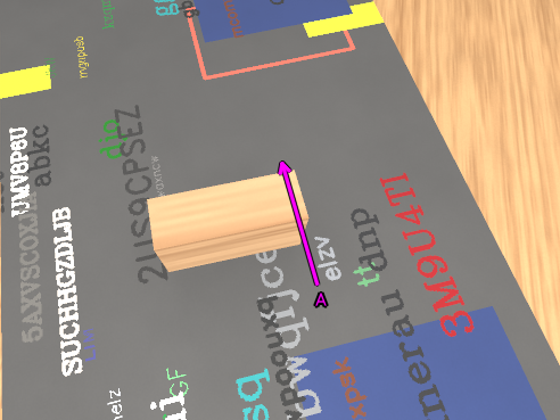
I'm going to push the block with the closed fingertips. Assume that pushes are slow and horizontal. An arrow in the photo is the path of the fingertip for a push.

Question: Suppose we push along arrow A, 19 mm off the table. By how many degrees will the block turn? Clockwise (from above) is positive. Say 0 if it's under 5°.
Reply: -55

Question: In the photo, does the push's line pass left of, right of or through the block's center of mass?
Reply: Right of it

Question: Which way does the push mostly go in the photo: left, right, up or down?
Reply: up
